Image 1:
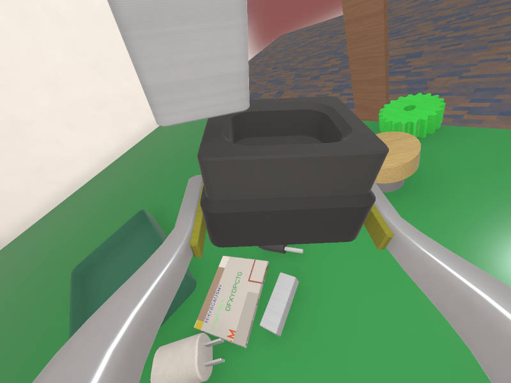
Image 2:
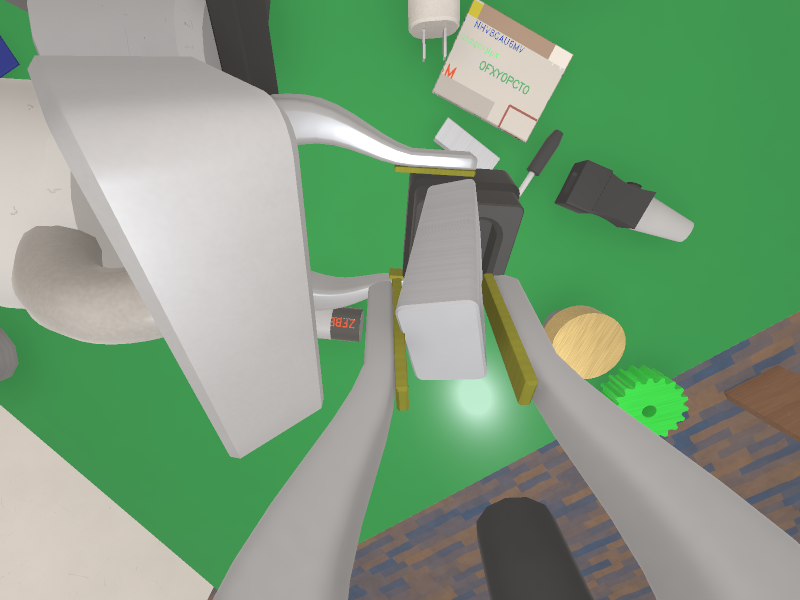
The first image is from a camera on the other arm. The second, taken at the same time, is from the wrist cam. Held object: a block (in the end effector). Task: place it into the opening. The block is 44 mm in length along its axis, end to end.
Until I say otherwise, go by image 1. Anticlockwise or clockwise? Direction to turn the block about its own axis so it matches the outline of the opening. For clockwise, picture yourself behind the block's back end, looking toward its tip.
Clockwise
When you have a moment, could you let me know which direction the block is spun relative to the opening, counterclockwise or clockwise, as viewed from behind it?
Counterclockwise
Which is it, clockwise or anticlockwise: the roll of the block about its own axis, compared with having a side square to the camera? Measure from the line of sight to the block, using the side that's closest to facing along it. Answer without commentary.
Anticlockwise
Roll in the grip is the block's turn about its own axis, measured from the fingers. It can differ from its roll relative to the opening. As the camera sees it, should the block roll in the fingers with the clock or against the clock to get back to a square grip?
with the clock
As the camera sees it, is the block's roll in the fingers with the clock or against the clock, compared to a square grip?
against the clock
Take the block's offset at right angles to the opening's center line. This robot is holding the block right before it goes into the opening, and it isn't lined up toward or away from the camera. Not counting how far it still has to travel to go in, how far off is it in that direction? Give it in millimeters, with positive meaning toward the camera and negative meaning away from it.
+5 mm
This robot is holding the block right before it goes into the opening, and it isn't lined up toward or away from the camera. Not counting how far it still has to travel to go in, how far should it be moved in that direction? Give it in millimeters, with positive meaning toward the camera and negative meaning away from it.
-5 mm
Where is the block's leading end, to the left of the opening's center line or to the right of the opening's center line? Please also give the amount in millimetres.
15 mm left
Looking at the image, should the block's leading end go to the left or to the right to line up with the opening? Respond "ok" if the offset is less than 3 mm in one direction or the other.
Right
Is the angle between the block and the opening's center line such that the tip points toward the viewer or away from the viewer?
Away
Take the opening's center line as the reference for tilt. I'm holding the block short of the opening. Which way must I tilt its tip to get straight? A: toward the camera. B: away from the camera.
A
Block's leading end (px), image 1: (200, 104)
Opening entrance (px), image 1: (282, 119)
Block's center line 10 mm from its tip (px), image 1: (185, 33)
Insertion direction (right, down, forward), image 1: [0.03, 0.74, 0.67]
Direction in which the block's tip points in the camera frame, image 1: [0.02, 0.64, 0.77]
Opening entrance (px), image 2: (459, 257)
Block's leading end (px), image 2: (454, 213)
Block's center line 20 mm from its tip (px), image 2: (450, 256)
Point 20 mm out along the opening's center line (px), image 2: (469, 303)
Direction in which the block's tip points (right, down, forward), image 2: [0.17, -0.64, 0.75]
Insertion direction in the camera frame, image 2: [0.03, -0.65, 0.76]
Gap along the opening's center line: 5 mm
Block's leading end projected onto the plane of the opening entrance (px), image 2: (452, 203)
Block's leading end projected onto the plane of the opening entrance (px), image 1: (205, 133)
